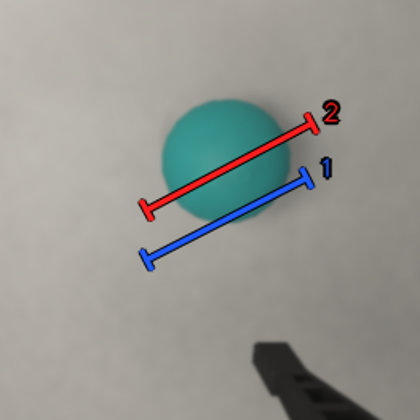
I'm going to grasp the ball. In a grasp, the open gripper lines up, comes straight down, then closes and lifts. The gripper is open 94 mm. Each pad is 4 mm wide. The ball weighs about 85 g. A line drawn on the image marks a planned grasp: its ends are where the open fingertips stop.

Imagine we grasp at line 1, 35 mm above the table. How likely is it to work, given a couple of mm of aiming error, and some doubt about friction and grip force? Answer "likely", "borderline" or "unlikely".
unlikely
